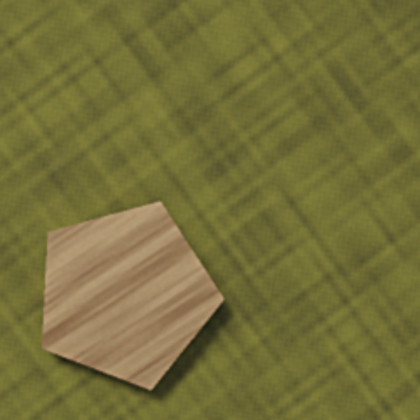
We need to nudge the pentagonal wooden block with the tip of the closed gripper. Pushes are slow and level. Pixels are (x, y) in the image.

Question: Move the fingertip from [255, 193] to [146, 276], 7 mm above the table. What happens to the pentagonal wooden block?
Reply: It slides along with almost no turn.
